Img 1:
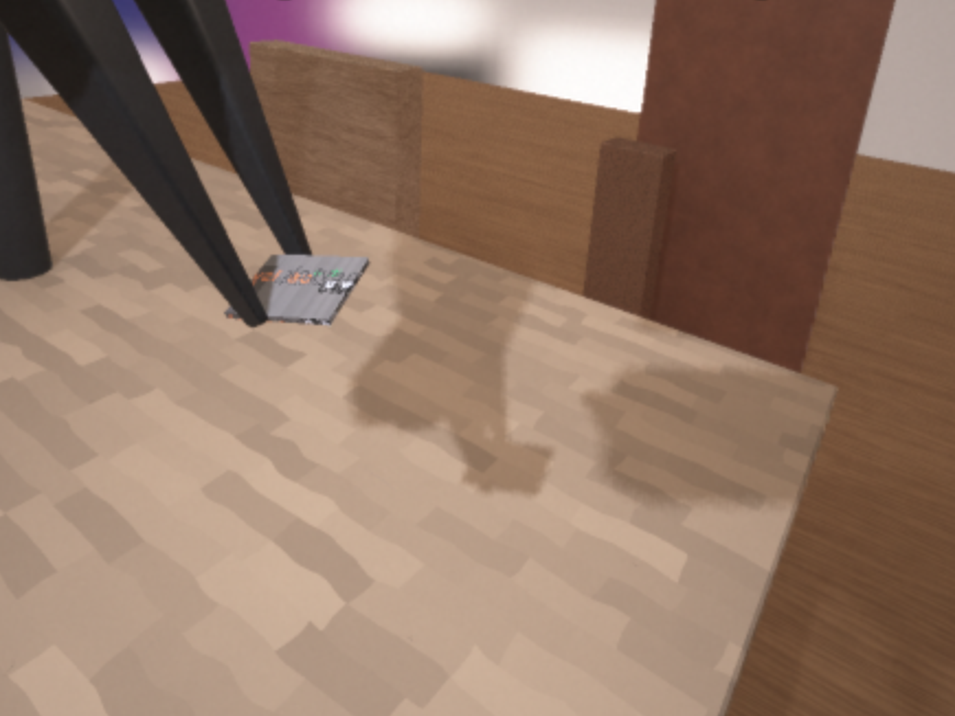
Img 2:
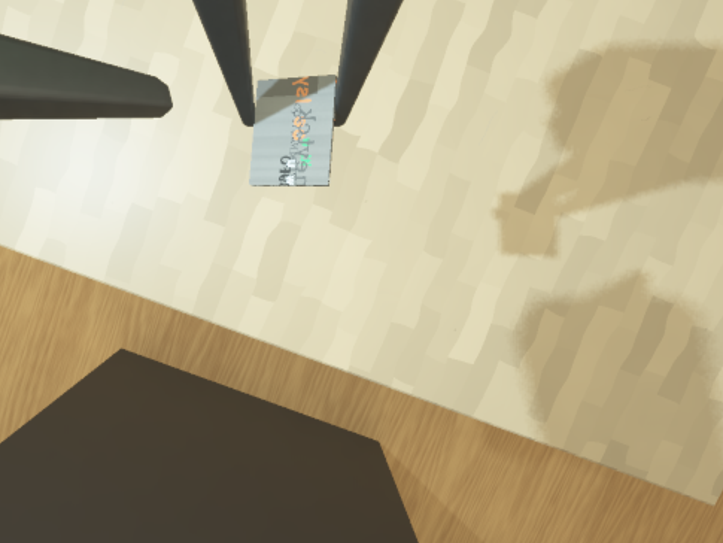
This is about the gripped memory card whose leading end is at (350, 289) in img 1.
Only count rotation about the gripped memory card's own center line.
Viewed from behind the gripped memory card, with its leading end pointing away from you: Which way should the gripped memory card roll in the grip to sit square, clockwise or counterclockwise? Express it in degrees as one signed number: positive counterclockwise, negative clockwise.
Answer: 18

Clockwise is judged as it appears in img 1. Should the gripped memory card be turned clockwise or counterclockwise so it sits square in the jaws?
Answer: Clockwise

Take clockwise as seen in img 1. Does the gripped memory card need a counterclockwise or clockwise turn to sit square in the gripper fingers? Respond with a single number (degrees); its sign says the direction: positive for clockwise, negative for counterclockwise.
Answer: 18
